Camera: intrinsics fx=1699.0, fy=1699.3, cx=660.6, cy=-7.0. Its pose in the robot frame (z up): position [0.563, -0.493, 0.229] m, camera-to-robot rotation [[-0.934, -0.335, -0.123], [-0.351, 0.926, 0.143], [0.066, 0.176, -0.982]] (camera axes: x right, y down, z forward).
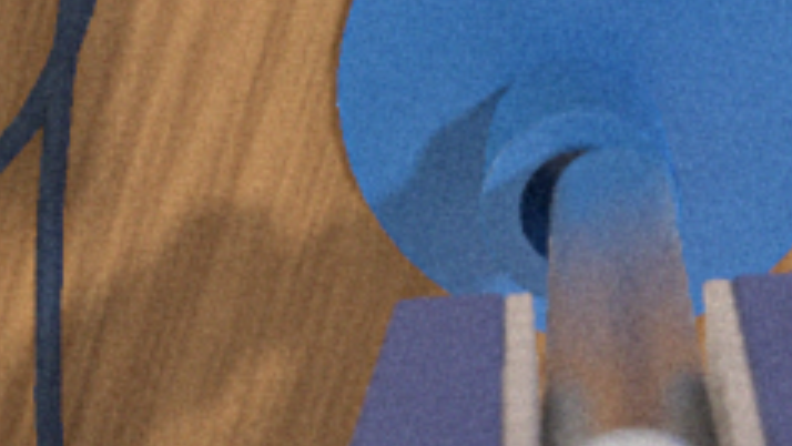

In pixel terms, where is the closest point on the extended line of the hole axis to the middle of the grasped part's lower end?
[583, 236]
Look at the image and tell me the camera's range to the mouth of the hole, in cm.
20.3 cm
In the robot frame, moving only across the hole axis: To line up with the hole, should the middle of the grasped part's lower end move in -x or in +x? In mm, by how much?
+x, 1.8 mm
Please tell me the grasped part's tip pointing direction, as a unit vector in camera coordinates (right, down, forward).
[-0.05, -0.18, 0.98]
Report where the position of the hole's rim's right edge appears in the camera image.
[643, 204]
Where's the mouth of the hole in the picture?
[581, 210]
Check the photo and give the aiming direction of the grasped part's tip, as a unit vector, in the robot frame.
[-0.02, -0.01, -1.00]
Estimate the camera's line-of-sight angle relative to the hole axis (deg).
17 deg
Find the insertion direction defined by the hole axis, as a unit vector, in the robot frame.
[0.00, 0.00, -1.00]
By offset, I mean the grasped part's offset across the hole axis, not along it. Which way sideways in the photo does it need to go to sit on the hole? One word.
left
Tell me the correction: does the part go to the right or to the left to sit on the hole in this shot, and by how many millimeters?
To the left, 3.5 millimeters
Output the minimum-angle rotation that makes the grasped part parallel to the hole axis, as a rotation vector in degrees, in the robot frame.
[0, -1, 0]
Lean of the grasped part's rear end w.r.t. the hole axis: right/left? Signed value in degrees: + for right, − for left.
-1
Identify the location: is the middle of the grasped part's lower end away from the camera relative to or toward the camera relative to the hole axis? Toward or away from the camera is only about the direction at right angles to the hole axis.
Toward
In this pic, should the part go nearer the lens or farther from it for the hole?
Farther
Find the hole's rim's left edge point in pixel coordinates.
[519, 217]
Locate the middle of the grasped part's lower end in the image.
[611, 206]
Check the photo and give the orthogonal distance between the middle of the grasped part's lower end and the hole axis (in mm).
4.7 mm
